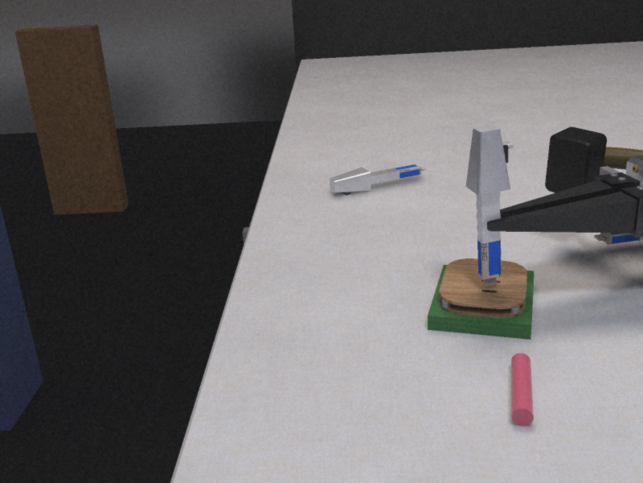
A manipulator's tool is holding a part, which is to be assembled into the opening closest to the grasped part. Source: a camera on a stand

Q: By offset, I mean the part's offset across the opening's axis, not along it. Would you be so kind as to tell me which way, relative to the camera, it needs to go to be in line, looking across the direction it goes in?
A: Toward the camera

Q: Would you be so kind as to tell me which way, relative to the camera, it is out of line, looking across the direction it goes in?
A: Away from the camera

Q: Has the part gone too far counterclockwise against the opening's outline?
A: Yes

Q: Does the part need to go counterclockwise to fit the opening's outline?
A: No

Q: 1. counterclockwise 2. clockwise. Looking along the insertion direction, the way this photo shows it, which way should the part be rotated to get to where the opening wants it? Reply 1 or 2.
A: 2

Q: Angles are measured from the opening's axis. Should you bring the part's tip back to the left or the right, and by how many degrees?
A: The left, 3°

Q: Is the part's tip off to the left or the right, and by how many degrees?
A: The right, 3°
